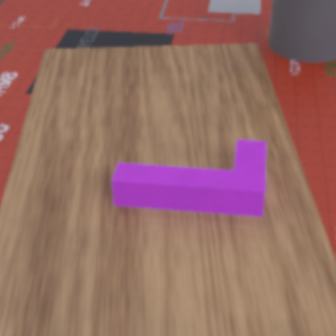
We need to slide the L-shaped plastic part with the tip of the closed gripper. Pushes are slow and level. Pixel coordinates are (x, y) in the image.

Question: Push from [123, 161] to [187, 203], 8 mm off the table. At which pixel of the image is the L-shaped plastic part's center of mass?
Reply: [206, 183]

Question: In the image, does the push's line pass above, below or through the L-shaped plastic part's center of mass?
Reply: Below it

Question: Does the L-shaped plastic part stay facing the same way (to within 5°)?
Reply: No.
